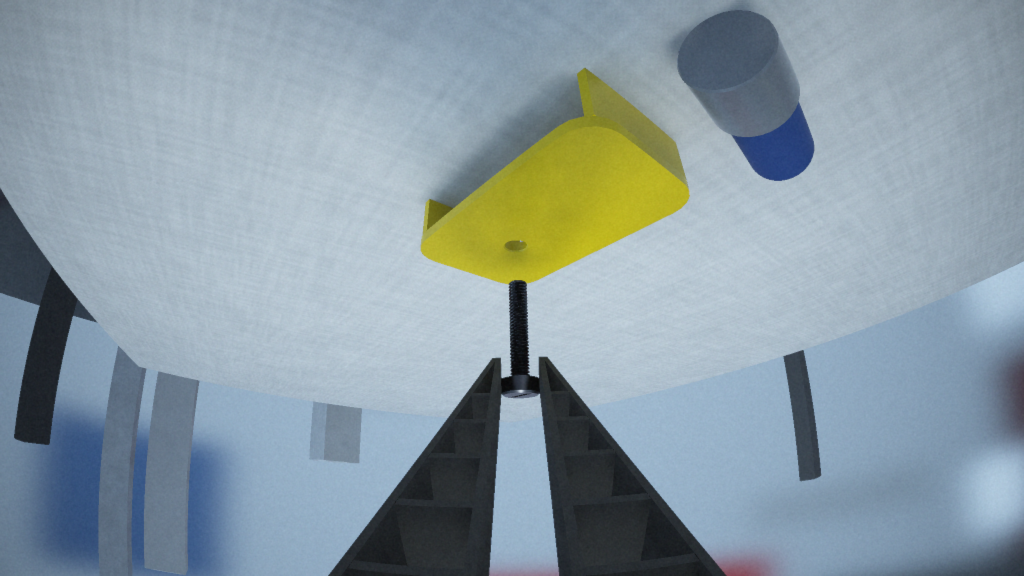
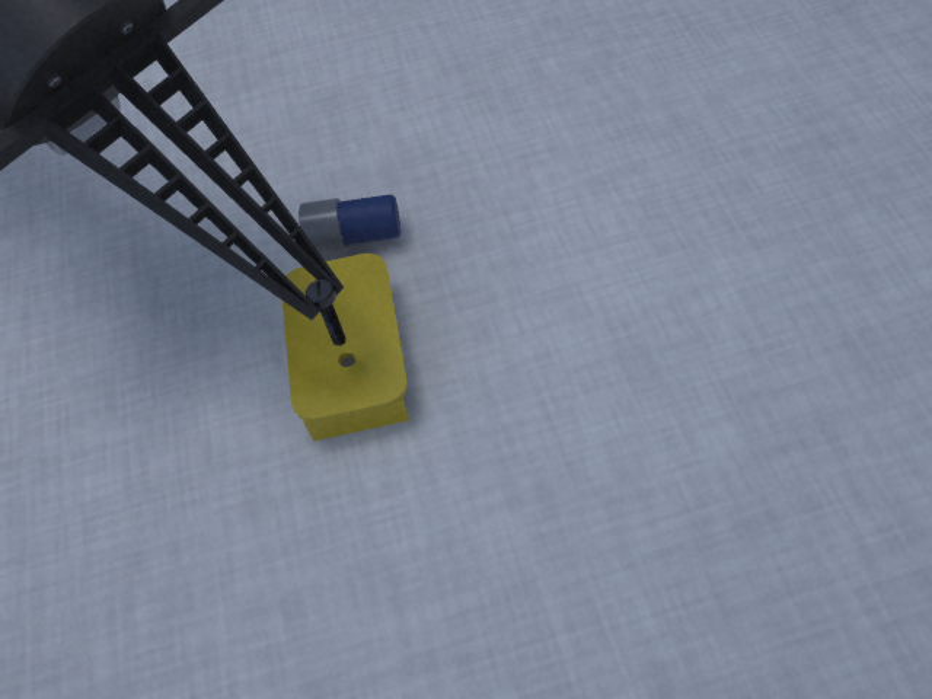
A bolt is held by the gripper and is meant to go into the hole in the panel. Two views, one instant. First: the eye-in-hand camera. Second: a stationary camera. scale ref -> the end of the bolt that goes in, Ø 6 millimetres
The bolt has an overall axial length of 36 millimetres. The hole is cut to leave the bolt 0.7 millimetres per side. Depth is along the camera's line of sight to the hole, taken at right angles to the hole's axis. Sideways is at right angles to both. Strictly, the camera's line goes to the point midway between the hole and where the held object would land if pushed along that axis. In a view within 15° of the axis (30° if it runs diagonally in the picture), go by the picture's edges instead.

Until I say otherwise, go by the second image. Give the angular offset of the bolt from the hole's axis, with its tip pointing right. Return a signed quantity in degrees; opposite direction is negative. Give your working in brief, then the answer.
Tip at (339, 340)
30 mm back along its center line: (322, 299)
If it were straight, that would be at (322, 299)
The difference has a component of 0.2 px right
At about 2.53 px/mm, that's 0.2 / 2.53 = 0.1 mm
Its back end leans asin(0.1 / 30) = 0° that way
Answer: 0
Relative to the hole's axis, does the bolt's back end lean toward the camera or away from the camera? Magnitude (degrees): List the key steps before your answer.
If it were straight, the bolt would be seen about 37° from end-on
It's seen about 37° from end-on
Its back end leans 37 - 37 = 0°
Answer: 0°
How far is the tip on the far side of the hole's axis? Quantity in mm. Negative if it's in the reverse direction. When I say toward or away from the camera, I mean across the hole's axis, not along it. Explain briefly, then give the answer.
The second image: tip at (339, 340), hole at (347, 359)
The first image: tip at (517, 283), hole at (515, 246)
Let g be the gap along the axis, d the offset away from the second image's camera, and s the offset to the right in the second image
s ≈ 0.1 mm
In the second image it looks 8.5 mm out along the axis: 0.58 g + 0.82 d = 8.5
In the first image it looks 11.8 mm out along the axis: 0.87 g - 0.43 d + 0.24 s = 11.8
Solving: g = 13.8 mm, d = 0.6 mm
Answer: +0.6
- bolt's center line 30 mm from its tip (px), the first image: (520, 375)
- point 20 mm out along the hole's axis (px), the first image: (517, 301)
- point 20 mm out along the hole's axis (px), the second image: (336, 333)
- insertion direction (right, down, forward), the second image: [0.11, 0.54, 0.83]
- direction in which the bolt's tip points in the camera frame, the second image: [0.11, 0.55, 0.83]
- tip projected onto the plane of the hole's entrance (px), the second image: (346, 358)
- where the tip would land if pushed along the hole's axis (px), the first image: (516, 245)
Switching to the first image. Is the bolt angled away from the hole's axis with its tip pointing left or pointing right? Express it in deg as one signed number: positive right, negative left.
0
